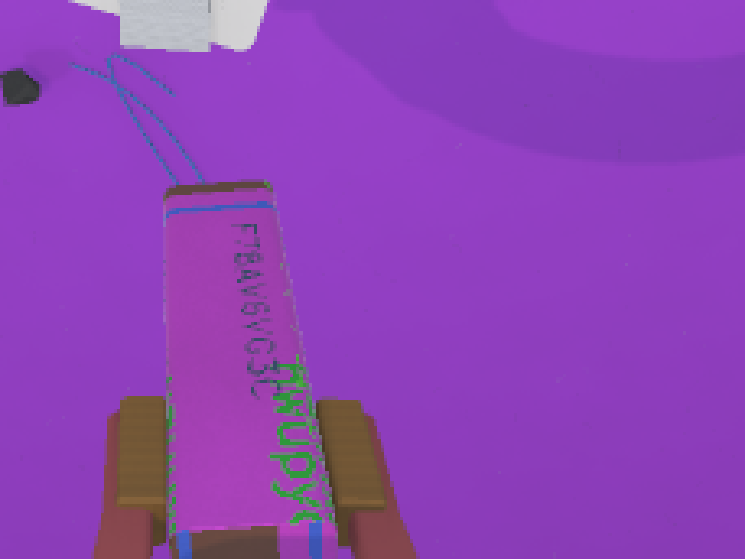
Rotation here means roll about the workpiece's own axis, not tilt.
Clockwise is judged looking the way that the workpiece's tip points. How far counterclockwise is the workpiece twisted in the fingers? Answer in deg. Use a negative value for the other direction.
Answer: 6
